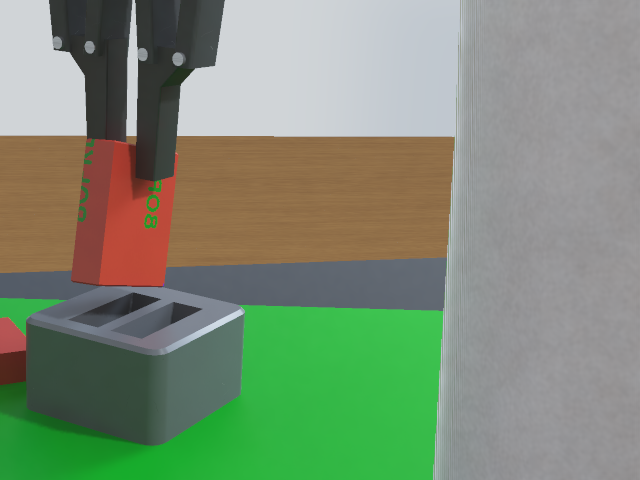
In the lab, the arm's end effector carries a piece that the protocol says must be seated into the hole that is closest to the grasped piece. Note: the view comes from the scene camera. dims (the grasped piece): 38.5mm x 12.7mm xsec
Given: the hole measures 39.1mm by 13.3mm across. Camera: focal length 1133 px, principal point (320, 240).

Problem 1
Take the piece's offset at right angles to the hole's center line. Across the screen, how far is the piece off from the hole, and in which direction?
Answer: 0.7 mm to the right
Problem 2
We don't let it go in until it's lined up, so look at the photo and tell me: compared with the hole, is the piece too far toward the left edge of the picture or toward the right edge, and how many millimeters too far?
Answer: Toward the right edge, 0.7 mm
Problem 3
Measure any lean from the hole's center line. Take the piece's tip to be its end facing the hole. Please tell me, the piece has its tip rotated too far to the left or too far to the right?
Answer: Too far to the left.
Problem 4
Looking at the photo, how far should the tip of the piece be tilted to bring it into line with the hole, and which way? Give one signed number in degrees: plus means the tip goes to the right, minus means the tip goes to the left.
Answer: 5°
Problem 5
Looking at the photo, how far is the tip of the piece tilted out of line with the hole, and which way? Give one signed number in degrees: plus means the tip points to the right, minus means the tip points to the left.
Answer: -5°
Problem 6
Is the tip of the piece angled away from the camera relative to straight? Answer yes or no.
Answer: no
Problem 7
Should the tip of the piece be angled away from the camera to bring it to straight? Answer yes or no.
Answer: yes
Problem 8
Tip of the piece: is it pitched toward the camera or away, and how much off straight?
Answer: Toward, 14°
